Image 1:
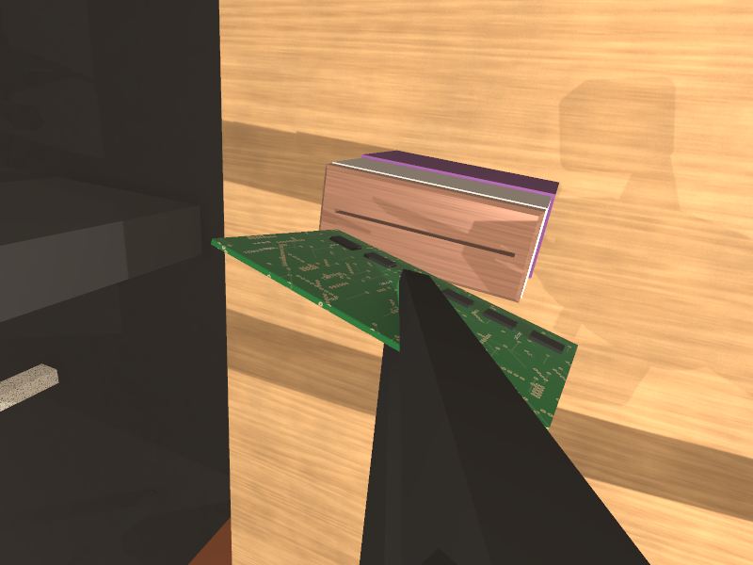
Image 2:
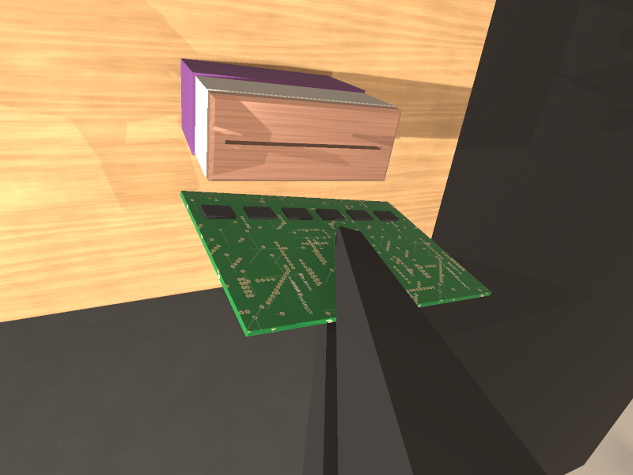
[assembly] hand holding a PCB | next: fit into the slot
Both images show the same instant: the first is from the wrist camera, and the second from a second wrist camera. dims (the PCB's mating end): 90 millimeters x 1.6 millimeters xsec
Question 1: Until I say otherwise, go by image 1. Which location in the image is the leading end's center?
[444, 282]
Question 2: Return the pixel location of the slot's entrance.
[418, 231]
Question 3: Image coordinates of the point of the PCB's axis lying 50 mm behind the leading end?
[373, 312]
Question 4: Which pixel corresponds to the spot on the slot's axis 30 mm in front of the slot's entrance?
[397, 245]
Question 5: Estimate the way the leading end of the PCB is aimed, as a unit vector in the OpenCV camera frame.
[0.47, -0.14, 0.87]
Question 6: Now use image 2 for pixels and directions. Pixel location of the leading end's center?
[301, 198]
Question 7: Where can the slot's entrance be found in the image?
[310, 145]
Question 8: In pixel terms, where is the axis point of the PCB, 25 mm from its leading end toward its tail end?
[334, 236]
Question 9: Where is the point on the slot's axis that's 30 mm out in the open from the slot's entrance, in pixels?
[333, 164]
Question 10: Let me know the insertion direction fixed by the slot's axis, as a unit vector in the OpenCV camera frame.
[-0.38, -0.49, 0.79]
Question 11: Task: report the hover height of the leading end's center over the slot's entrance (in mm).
63.8 mm
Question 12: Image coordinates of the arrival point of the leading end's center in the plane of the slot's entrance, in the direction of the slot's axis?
[257, 147]
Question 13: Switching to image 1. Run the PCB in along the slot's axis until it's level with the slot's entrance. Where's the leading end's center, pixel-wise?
[479, 241]
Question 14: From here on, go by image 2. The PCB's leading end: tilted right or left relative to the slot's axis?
Left
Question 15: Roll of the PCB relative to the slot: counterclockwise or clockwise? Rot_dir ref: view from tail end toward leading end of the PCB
Clockwise
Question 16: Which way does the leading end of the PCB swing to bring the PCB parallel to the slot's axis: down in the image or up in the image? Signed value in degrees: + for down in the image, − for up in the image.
8
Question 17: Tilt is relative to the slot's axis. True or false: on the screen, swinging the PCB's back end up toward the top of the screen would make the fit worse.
False
